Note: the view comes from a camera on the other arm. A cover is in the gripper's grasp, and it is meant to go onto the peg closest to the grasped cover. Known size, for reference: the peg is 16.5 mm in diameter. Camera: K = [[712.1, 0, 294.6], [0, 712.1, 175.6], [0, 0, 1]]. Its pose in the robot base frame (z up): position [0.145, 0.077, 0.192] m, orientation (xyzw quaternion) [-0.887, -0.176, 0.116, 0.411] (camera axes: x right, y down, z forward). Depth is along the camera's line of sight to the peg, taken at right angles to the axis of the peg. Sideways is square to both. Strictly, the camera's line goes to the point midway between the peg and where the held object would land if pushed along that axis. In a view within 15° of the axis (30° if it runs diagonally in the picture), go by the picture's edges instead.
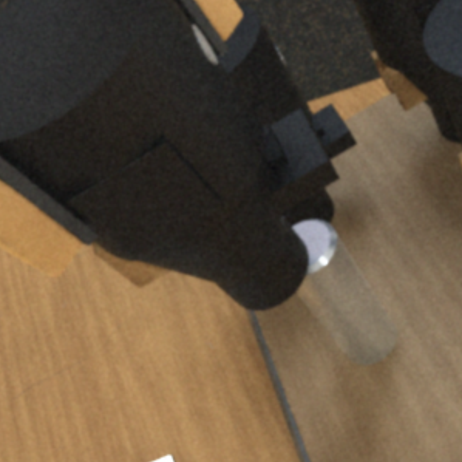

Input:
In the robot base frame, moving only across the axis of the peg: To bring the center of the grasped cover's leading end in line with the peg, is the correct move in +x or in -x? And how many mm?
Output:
+x, 3 mm
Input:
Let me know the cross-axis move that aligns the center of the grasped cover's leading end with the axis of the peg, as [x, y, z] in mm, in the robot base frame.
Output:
[3.2, 9.6, 3.5]
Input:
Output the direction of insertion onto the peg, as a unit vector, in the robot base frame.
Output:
[0.27, 0.25, -0.93]
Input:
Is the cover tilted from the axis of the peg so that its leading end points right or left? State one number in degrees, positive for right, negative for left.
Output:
3.3
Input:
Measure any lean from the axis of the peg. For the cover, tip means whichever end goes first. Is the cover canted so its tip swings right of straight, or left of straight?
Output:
Right
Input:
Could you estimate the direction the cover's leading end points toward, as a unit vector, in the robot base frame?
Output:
[0.24, 0.34, -0.91]
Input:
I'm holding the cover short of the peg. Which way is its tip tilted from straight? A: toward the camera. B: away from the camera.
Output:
B
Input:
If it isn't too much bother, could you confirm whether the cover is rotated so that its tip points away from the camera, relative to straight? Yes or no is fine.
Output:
Yes
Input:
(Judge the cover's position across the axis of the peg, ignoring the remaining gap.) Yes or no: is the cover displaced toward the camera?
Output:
Yes
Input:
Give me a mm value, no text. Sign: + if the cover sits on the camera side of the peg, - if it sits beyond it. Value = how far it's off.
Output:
3
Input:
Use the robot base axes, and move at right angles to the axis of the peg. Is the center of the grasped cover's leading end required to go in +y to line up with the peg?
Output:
yes
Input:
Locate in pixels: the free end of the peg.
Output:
(303, 244)
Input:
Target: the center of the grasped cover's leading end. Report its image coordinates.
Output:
(268, 269)
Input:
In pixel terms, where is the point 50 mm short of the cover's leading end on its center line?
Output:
(146, 143)
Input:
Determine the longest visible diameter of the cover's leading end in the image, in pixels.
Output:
91 px
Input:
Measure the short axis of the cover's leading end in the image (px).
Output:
70 px
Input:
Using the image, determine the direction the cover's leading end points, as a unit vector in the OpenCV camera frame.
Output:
[0.41, 0.55, 0.73]
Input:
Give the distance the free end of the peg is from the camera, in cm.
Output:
17.2 cm
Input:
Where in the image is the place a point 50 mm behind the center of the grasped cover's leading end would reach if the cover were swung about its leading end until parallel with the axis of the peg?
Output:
(152, 123)
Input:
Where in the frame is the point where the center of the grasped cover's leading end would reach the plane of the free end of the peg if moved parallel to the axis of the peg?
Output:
(275, 278)
